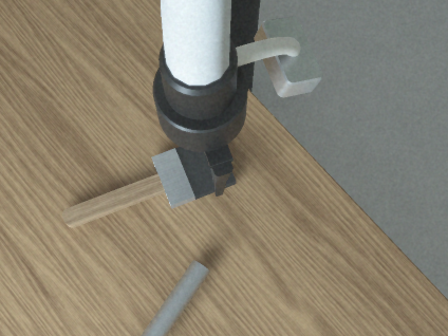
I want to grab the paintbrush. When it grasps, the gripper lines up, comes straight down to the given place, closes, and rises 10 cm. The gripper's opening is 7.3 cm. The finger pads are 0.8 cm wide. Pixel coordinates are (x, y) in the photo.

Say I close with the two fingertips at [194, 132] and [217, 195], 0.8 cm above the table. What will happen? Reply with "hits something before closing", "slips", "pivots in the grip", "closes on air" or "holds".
holds
